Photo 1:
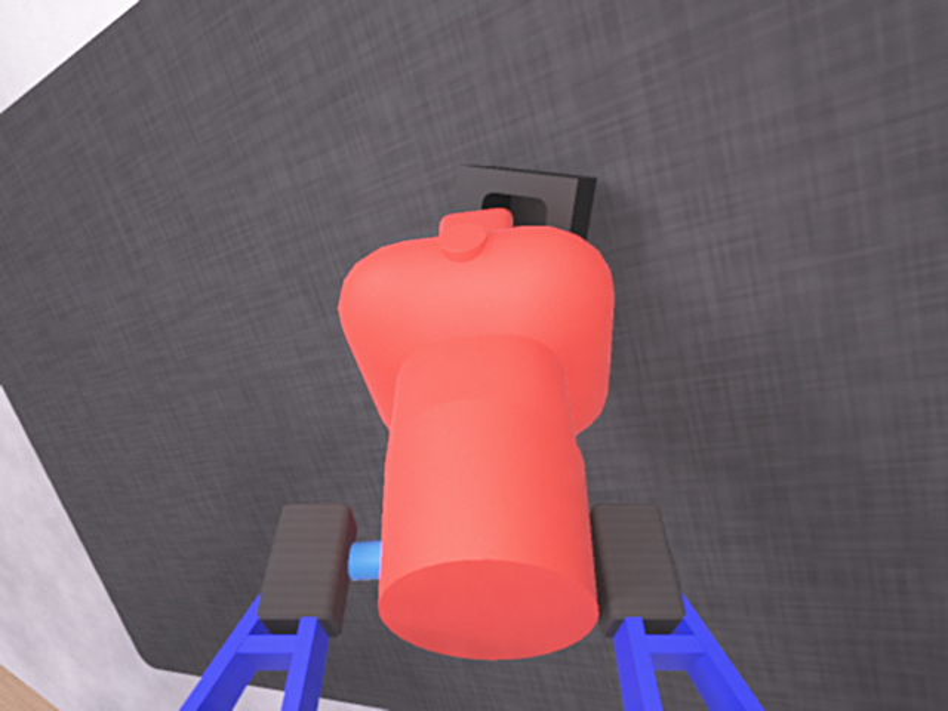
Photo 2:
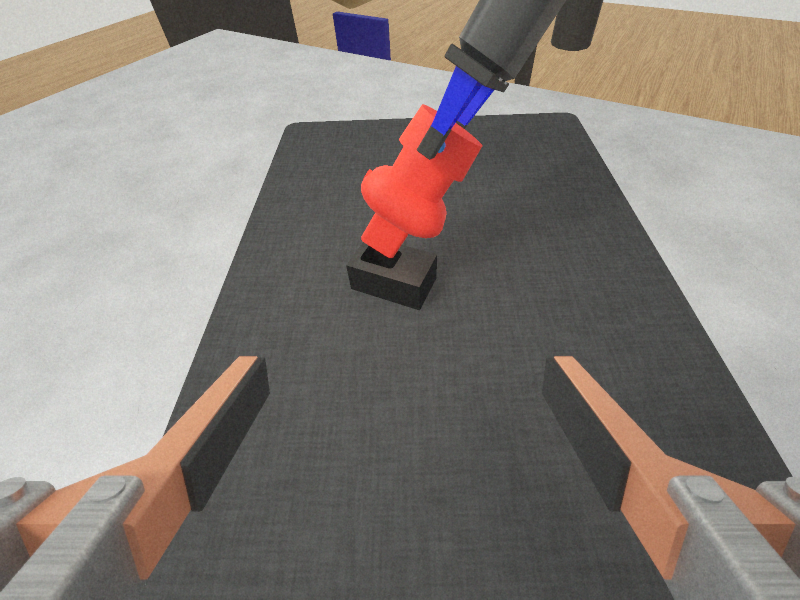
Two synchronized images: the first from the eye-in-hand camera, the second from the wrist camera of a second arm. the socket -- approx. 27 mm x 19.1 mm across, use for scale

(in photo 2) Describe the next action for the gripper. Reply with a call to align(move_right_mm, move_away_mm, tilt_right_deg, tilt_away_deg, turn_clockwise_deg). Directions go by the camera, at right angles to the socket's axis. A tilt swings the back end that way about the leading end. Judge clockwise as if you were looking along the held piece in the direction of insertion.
align(0.7, 3.0, -34, -9, 8)

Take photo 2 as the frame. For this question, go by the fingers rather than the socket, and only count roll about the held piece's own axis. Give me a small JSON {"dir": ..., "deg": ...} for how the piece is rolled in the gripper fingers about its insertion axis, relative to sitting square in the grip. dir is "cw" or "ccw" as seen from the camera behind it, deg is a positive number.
{"dir": "ccw", "deg": 8}

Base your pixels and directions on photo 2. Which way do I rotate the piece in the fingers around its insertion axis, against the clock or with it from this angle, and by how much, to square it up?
With the clock, 8°
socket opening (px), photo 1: (509, 245)
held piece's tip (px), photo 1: (481, 253)
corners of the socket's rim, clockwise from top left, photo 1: (482, 190), (549, 199), (535, 297), (473, 285)
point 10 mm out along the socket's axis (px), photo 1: (496, 249)
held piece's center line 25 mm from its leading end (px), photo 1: (482, 316)
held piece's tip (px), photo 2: (378, 244)
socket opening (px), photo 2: (381, 255)
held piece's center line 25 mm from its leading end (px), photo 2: (396, 216)
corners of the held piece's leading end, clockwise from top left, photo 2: (366, 231), (396, 249), (391, 259), (360, 240)
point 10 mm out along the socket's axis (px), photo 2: (379, 245)
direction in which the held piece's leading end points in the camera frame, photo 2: [-0.51, 0.70, 0.51]
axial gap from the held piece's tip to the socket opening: 13.5 mm
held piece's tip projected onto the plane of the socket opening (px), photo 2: (380, 258)
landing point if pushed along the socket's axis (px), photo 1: (499, 246)

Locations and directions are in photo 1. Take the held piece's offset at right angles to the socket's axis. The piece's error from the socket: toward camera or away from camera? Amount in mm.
Away from camera, 3.0 mm.

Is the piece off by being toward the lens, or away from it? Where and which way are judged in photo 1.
Away from the lens, 3.0 mm.
